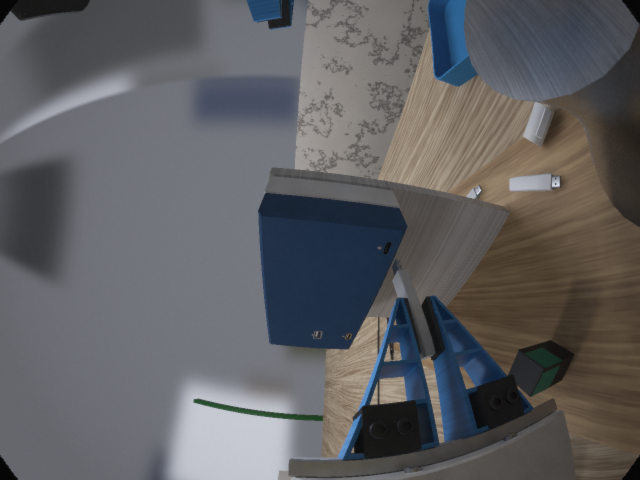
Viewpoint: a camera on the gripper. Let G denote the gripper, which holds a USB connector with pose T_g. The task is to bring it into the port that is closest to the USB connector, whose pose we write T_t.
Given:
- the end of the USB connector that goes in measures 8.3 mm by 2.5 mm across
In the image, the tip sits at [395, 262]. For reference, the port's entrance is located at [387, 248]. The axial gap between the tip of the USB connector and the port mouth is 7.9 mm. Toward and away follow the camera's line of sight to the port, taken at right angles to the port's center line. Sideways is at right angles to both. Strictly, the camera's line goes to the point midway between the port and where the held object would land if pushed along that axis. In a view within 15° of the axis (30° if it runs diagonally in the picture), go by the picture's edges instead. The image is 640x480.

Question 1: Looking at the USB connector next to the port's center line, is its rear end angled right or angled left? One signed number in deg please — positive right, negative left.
4
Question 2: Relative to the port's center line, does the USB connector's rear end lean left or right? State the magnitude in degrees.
Right, 4°
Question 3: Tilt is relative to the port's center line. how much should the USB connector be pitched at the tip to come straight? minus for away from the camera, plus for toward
-13°
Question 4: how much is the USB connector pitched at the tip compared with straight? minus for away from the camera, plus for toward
+13°
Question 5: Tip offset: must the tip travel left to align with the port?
Yes
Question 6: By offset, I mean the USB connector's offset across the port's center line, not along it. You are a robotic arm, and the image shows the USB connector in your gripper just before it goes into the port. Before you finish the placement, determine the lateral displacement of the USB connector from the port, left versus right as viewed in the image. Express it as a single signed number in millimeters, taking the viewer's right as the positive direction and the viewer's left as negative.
+2.0 mm
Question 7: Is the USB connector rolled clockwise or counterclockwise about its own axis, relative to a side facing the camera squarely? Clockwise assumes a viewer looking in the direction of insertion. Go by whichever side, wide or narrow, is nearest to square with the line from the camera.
Clockwise
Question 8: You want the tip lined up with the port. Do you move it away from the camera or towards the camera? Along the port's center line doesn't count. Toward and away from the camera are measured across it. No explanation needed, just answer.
Towards
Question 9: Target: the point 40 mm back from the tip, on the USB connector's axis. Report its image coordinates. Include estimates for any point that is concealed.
[421, 339]
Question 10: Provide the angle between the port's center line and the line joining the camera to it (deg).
44°
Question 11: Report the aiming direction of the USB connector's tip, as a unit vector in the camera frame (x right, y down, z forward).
[-0.14, -0.77, 0.62]
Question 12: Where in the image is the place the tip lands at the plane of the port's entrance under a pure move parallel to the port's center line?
[392, 252]
